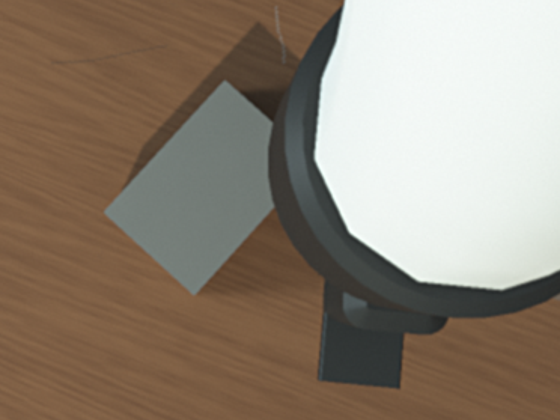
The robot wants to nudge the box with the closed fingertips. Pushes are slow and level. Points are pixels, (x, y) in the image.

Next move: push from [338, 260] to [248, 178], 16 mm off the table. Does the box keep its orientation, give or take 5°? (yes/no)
no
